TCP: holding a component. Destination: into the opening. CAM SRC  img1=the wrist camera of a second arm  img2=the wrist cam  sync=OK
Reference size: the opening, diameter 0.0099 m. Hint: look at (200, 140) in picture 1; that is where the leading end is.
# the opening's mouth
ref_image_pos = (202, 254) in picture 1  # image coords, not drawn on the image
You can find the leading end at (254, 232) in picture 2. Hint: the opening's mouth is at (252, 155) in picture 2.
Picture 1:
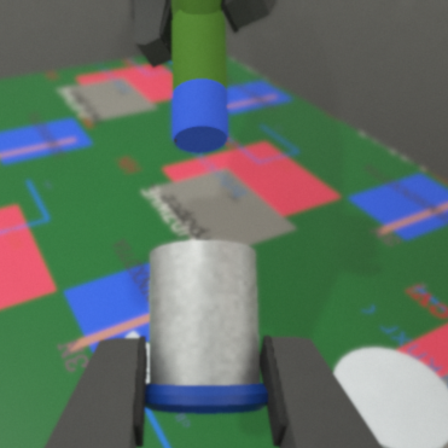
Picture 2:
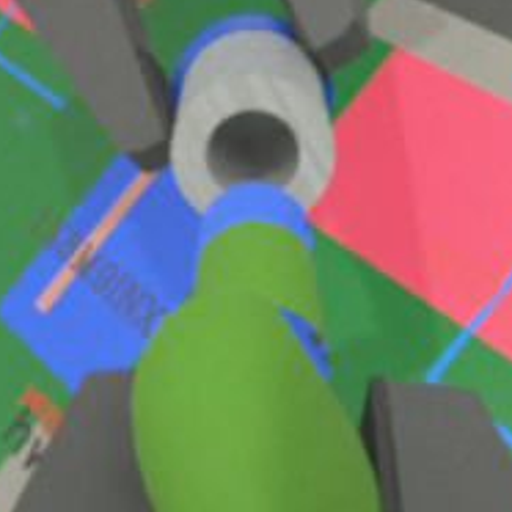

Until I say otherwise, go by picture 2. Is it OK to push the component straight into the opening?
Yes. It's lined up and straight, so guide it straight in.
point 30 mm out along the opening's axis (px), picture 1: (199, 86)
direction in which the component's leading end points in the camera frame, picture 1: [0.00, 0.99, -0.17]
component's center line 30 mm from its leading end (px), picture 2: (258, 434)
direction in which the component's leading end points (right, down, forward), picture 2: [0.05, -0.46, 0.89]
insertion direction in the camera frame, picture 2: [0.05, -0.46, 0.89]
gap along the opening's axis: 20.0 mm
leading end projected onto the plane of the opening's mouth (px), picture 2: (252, 155)
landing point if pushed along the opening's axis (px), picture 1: (202, 254)
